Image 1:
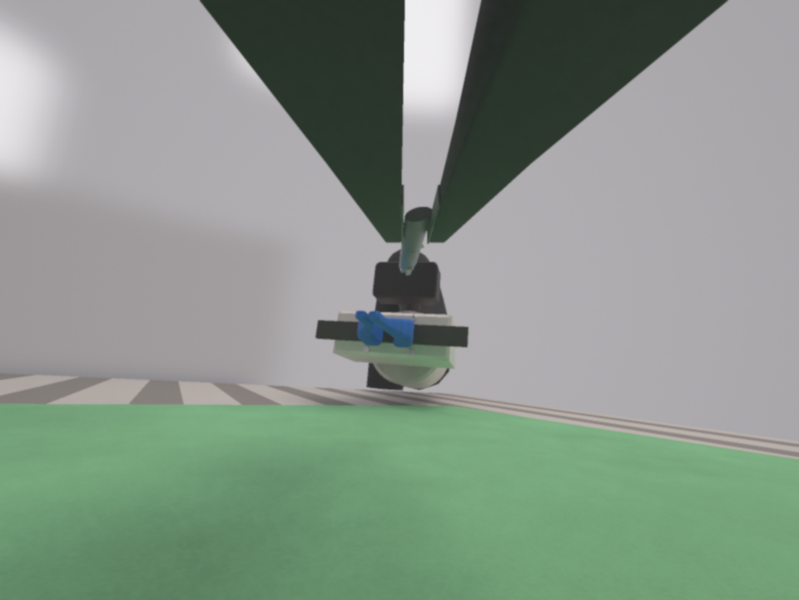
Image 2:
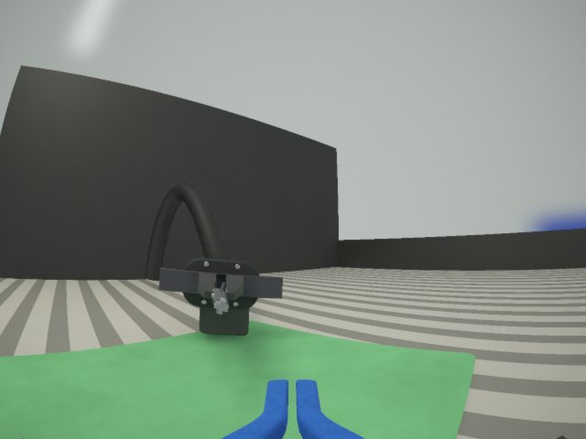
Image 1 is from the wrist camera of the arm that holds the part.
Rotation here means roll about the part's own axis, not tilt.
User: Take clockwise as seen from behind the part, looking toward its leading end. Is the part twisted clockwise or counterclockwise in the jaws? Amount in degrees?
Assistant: counterclockwise, 16 deg
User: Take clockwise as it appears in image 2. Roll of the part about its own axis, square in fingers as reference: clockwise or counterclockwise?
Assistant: clockwise
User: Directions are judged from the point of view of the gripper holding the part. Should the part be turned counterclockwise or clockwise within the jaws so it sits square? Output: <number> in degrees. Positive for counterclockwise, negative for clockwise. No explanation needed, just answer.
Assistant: -16
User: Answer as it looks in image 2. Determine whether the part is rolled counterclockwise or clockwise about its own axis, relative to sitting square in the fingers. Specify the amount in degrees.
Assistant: clockwise, 16 deg
